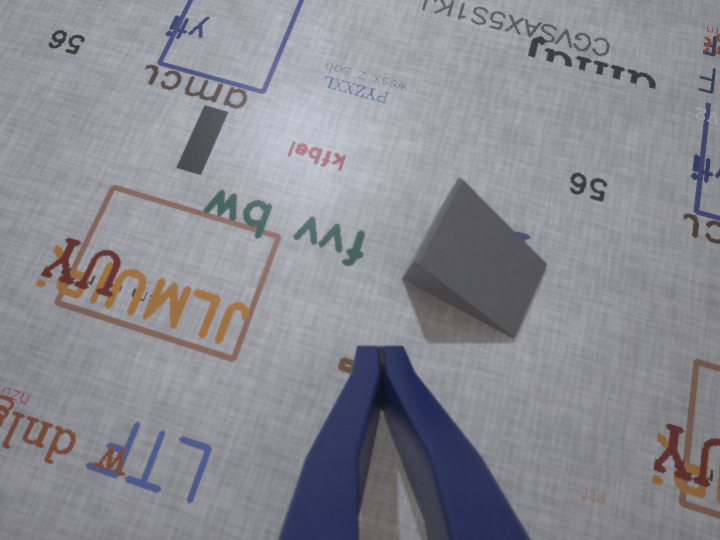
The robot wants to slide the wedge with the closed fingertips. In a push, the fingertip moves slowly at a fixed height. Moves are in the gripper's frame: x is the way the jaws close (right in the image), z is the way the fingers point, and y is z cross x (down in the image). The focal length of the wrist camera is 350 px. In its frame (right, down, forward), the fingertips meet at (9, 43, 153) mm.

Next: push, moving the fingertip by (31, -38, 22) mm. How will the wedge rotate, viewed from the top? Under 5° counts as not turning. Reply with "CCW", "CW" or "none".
CW

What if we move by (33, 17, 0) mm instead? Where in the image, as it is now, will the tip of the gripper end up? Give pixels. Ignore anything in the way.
(450, 401)

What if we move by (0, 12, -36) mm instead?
(385, 457)
